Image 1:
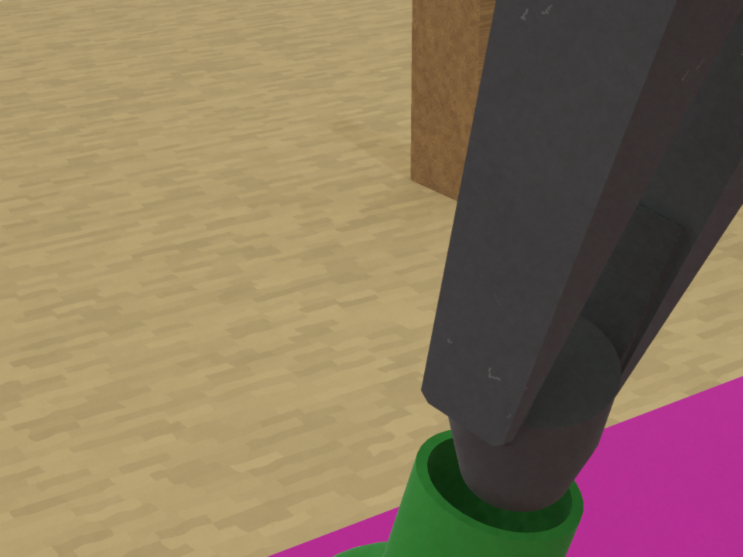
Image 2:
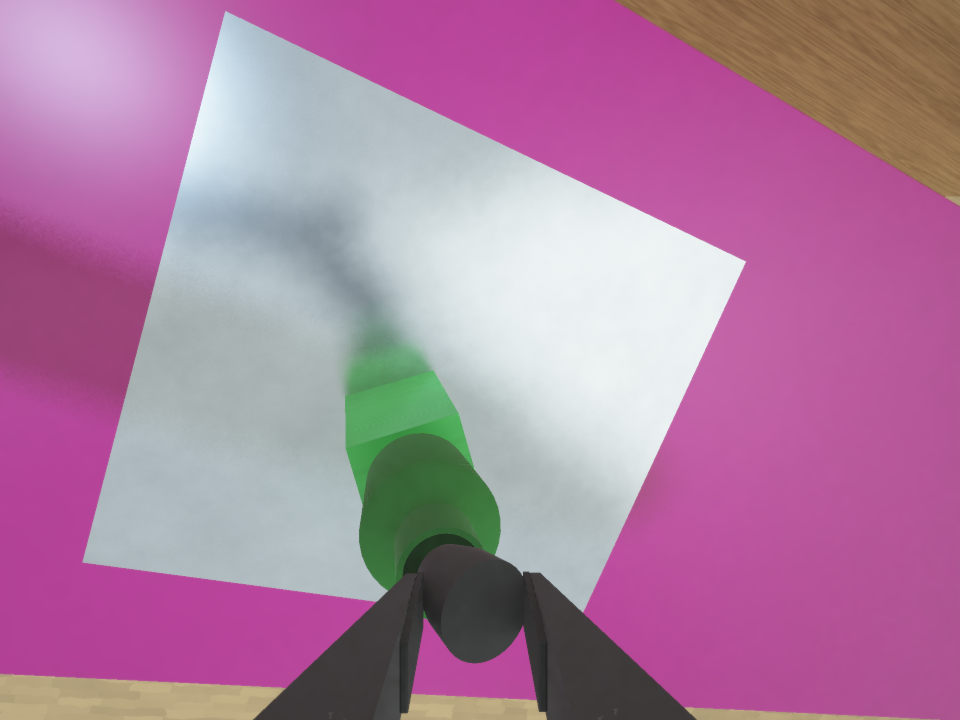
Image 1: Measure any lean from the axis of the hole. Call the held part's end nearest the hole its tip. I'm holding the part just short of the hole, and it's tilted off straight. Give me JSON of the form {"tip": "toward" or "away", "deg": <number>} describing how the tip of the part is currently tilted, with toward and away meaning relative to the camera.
{"tip": "away", "deg": 17.6}
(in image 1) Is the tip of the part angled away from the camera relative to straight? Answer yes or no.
yes
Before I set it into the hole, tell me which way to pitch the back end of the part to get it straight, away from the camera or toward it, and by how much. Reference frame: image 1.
Away from the camera by 17.6°
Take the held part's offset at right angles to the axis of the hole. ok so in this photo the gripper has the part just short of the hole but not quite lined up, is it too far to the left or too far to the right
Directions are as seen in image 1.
too far to the right
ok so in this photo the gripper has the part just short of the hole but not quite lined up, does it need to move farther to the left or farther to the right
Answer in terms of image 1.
farther to the left
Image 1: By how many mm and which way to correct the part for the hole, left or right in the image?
2 mm left
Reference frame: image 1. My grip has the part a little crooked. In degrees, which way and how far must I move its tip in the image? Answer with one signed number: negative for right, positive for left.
6.1°
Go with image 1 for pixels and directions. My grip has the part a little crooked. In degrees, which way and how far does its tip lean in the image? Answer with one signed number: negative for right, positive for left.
-6.1°
